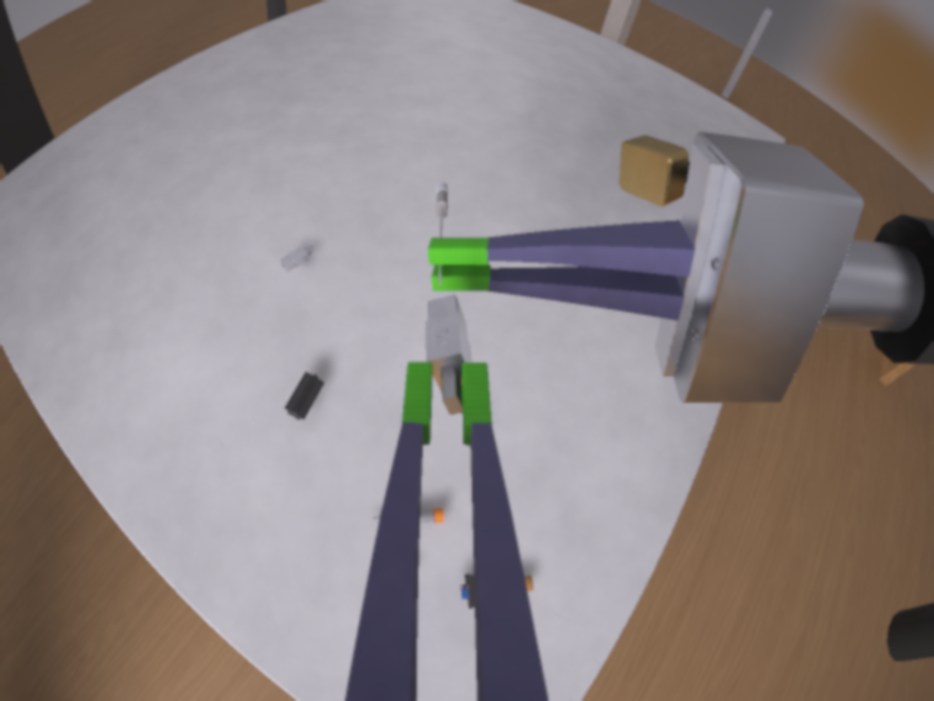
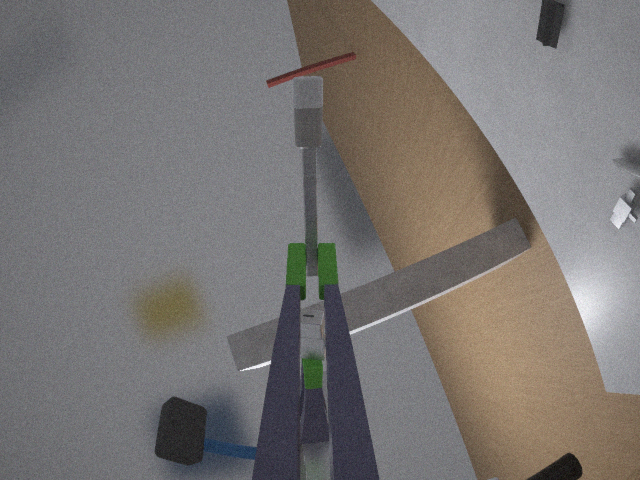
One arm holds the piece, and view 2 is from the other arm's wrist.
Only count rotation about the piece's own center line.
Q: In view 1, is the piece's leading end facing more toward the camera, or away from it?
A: Away
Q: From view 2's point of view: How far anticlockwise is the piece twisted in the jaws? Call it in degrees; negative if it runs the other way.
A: -17.4
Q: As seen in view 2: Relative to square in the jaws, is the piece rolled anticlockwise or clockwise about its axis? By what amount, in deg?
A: 17.4° clockwise
